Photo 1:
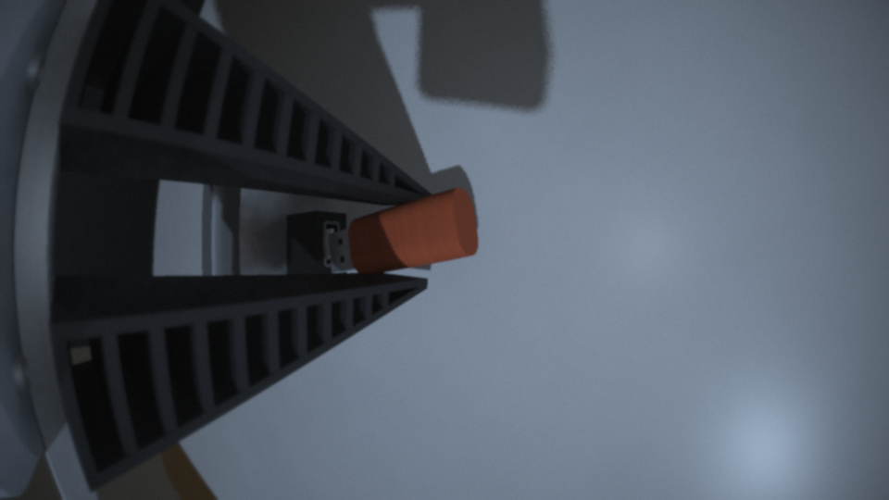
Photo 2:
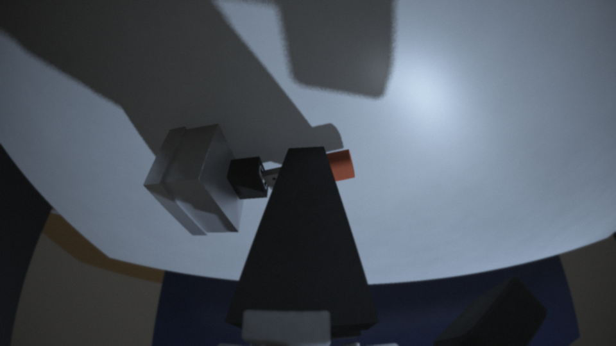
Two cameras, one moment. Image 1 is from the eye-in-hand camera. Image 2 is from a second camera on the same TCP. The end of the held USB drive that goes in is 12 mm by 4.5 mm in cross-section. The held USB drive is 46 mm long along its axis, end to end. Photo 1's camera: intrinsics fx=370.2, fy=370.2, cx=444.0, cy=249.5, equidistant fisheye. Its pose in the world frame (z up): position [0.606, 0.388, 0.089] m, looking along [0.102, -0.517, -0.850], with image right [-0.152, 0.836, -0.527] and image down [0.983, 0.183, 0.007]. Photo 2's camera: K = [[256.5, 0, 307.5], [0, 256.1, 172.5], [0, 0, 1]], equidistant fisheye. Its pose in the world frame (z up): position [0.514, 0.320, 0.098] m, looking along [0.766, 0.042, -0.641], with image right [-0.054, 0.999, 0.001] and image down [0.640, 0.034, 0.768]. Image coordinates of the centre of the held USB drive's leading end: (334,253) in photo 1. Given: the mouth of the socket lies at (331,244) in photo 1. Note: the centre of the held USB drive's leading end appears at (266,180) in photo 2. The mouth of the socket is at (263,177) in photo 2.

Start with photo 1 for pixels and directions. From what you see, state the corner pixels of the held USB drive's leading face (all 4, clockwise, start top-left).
(327,234), (338,234), (342,272), (331,273)
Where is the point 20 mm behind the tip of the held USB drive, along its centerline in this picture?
(382,241)
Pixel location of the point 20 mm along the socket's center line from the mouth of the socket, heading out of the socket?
(379,242)
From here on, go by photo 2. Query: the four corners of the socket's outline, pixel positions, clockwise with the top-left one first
(260,166), (266,180), (265,187), (259,173)
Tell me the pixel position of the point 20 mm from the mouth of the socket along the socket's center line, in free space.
(300,174)
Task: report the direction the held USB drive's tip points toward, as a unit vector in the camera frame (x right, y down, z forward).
[-0.96, 0.19, 0.23]
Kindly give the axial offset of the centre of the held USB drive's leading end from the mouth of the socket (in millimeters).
1.1
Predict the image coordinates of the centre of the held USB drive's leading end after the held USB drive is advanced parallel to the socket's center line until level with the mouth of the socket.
(264,180)
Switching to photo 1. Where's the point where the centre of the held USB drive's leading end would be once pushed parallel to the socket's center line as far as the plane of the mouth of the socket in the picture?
(332,253)
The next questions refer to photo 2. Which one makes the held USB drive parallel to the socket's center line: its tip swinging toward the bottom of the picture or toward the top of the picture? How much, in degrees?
6 deg up
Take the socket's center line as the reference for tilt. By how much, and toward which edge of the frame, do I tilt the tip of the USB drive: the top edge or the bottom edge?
6° toward the top edge
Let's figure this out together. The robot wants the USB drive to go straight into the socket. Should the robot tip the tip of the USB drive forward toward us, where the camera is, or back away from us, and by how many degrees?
Forward toward us, 7 degrees.
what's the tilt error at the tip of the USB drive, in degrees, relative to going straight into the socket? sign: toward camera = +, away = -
-7°
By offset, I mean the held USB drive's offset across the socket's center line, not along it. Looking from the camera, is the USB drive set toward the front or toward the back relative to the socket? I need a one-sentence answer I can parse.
It is set toward the back.
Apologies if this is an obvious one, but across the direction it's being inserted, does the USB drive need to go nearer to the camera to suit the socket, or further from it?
nearer
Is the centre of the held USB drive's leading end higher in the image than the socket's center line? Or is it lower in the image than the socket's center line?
lower
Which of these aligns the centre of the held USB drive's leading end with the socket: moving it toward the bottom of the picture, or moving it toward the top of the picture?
up
